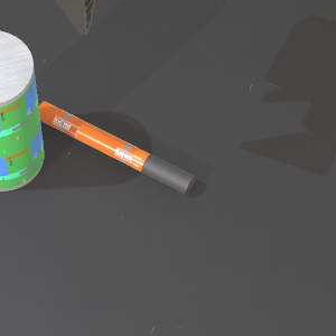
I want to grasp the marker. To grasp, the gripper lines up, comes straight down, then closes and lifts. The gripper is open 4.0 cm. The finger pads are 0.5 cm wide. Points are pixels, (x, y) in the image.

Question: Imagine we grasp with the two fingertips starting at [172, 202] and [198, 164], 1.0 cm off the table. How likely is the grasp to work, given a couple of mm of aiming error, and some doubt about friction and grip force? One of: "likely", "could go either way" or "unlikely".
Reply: could go either way
